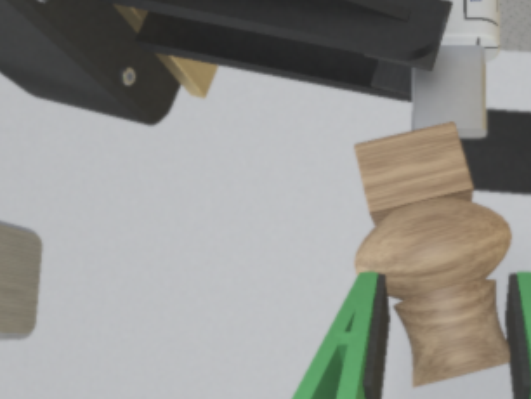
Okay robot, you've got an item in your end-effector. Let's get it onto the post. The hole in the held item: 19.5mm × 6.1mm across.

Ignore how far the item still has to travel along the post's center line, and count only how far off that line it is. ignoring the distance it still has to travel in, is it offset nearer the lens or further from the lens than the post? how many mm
nearer the lens, 4.1 mm

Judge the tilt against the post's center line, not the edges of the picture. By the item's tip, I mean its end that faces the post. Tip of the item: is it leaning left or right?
Left.

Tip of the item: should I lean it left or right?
Right.

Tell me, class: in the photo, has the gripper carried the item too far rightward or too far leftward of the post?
It has carried it too far leftward.

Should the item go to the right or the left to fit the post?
It should go to the right.

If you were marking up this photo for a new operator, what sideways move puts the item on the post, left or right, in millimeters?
Right, 10.2 mm
